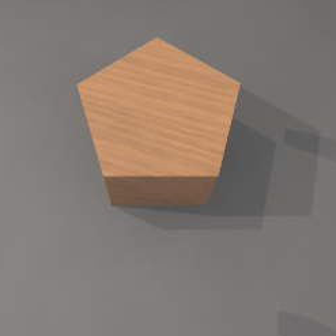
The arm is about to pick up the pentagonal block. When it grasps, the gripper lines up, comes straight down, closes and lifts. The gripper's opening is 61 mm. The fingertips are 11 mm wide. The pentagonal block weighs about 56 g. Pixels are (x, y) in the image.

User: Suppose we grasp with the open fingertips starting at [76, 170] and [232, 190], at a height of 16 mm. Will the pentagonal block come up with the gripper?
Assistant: Yes
